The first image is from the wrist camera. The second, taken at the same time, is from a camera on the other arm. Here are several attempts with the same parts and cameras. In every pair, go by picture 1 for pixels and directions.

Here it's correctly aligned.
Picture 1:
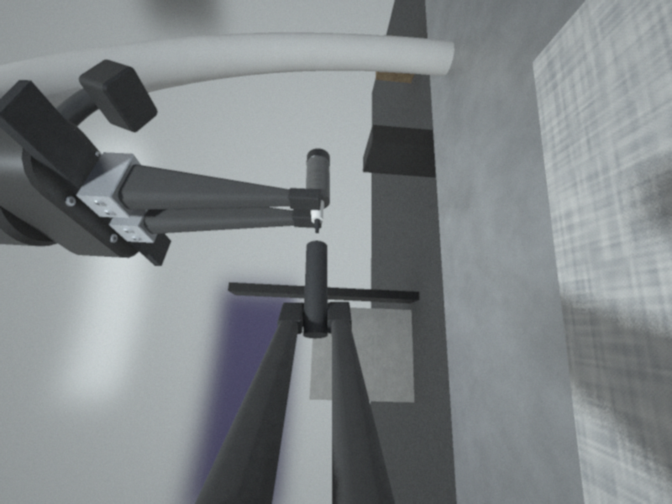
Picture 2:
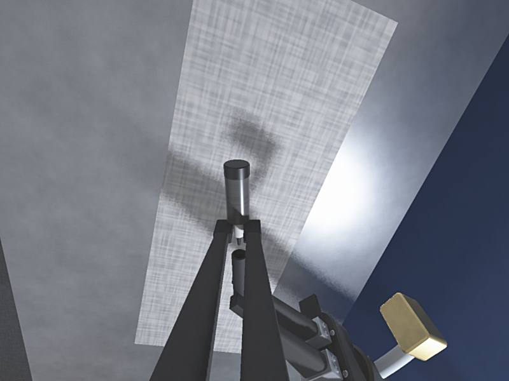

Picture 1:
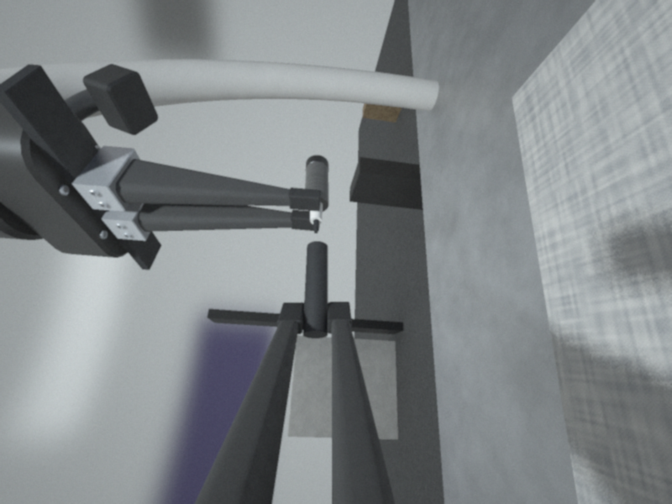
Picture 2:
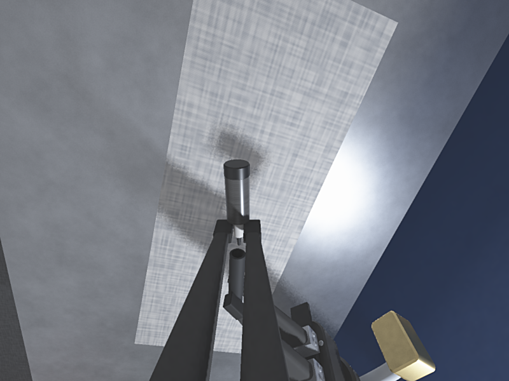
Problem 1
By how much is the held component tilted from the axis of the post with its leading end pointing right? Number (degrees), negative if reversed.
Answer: 0.5
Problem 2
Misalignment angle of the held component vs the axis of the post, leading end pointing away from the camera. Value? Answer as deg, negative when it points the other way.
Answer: -3.8
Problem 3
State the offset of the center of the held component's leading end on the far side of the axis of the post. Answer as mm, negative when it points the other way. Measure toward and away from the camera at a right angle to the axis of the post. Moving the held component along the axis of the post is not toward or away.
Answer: 1
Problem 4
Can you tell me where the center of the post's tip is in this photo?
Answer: (316, 232)

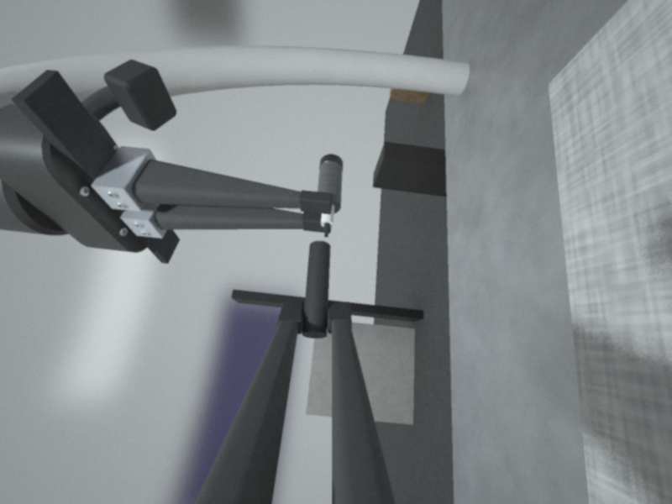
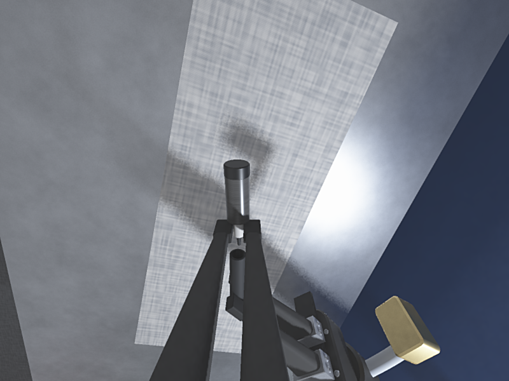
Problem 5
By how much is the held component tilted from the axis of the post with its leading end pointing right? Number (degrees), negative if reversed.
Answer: -1.0
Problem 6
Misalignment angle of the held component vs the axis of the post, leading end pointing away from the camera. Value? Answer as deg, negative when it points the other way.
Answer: -2.1
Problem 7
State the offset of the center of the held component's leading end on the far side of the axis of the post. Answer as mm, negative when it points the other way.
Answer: 1
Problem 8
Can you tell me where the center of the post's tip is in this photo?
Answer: (326, 236)

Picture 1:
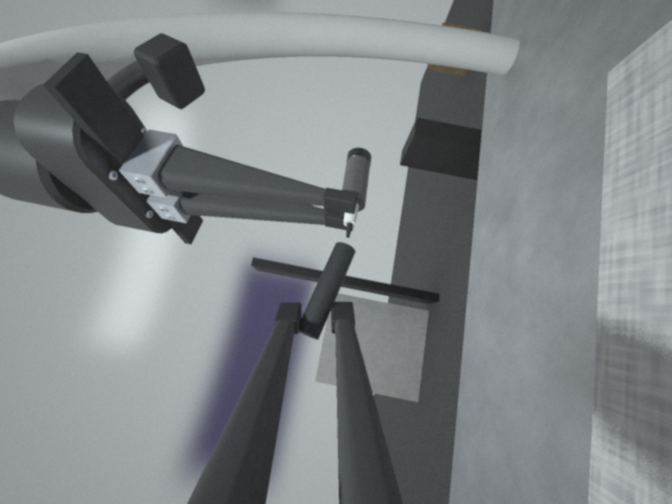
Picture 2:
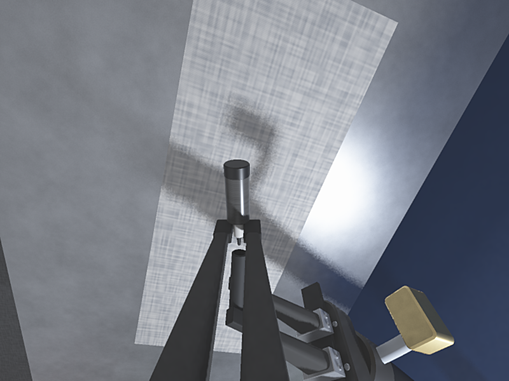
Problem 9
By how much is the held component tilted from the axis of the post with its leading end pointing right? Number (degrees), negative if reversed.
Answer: 14.4
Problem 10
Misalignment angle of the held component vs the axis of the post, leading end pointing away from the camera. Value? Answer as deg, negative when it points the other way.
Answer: -4.5
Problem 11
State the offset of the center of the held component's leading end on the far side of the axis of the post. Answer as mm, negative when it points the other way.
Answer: 0
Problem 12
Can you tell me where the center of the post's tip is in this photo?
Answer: (347, 236)

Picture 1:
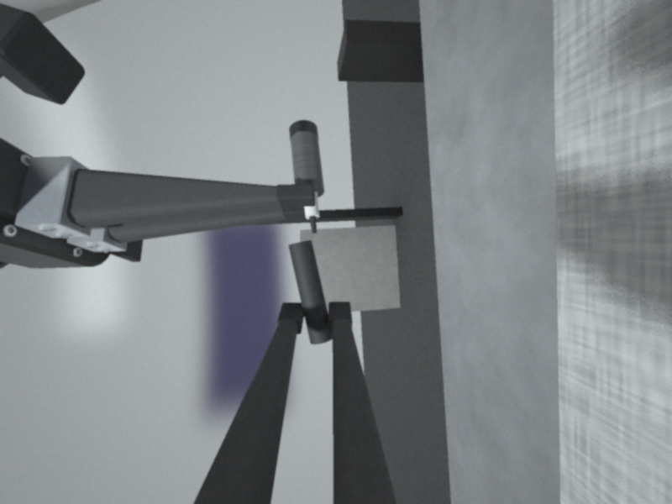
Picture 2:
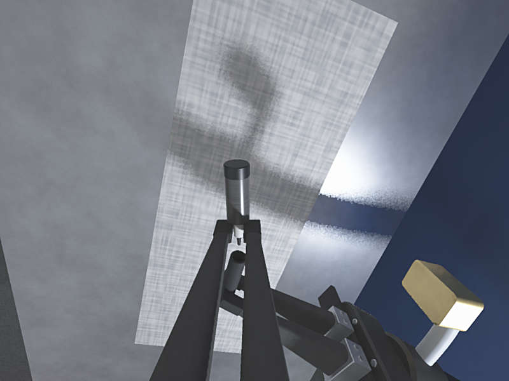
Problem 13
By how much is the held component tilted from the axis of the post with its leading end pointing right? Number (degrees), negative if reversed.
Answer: -6.9
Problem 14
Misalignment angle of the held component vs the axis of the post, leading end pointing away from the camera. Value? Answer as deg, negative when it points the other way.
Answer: -14.2
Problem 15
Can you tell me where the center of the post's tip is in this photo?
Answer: (314, 232)

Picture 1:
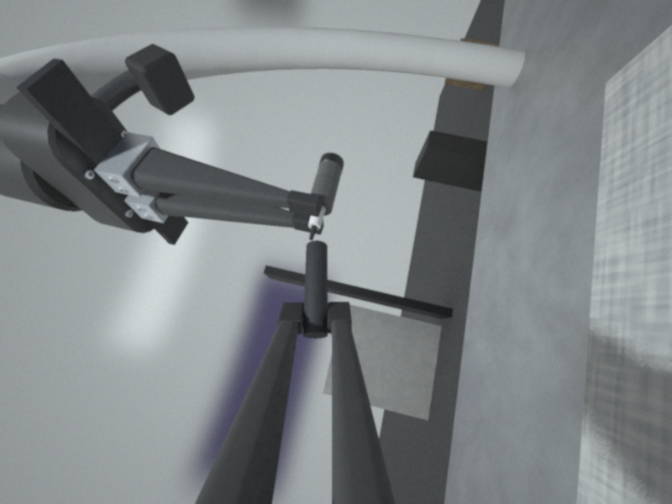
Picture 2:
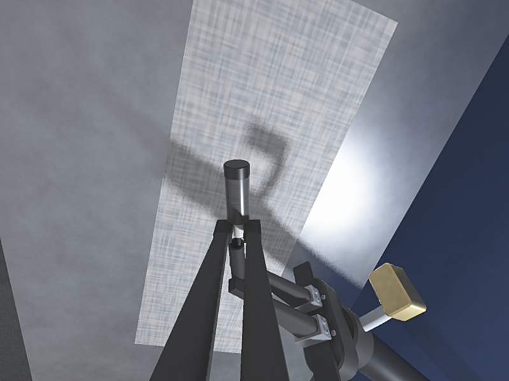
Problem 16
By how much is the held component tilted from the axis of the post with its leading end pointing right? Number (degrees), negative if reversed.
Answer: -11.6
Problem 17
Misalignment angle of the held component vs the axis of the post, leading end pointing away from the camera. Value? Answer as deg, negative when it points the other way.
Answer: 3.0
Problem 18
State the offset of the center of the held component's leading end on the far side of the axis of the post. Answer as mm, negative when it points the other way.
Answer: 1
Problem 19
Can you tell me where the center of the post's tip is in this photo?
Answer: (310, 239)
